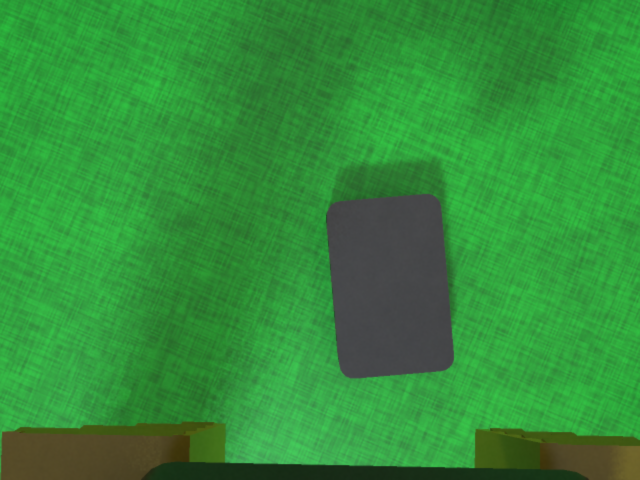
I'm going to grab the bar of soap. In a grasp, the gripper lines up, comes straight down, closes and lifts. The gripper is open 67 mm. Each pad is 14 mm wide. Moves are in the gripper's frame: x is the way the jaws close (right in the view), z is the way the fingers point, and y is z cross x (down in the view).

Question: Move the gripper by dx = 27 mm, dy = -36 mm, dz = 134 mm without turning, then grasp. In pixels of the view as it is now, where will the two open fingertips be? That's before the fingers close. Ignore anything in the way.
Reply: (322, 283) and (453, 286)

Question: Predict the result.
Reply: It's held firmly, and lifts cleanly.

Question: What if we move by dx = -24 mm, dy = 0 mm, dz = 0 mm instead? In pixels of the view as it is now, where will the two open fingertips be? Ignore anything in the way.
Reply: (136, 447) and (386, 452)

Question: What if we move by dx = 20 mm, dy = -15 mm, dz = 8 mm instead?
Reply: (301, 388) and (538, 393)
